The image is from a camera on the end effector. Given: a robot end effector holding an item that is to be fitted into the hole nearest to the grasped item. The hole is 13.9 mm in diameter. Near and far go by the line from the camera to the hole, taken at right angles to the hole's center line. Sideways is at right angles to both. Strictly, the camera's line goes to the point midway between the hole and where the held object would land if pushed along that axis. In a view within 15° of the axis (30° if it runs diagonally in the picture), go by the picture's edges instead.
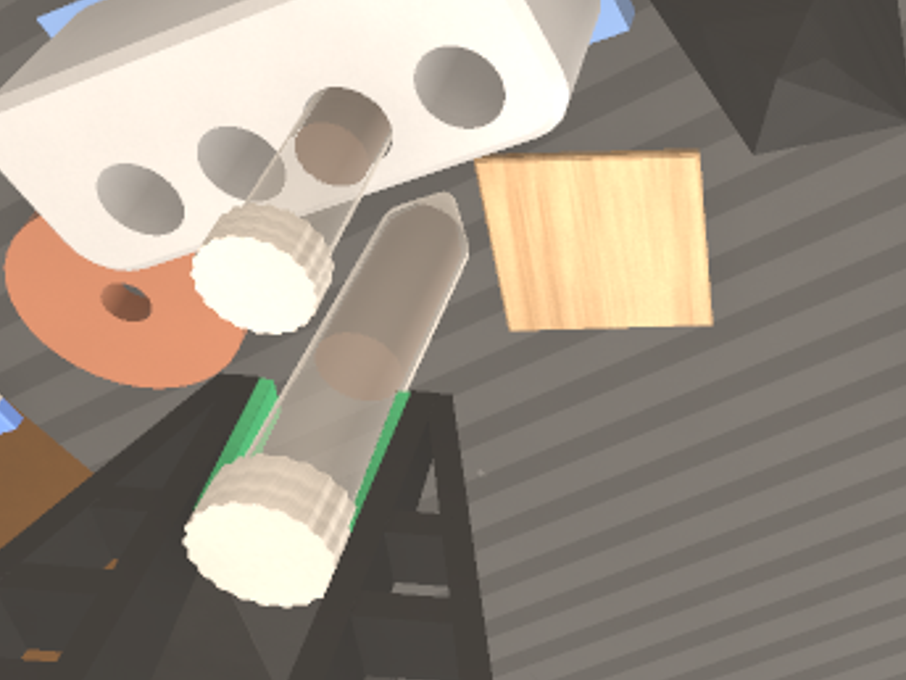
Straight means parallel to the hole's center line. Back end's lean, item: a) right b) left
b
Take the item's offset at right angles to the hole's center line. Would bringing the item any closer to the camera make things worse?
No
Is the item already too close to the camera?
No
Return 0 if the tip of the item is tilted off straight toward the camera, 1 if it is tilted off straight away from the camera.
1
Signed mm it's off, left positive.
-4.9 mm
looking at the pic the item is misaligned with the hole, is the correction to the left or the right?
to the left
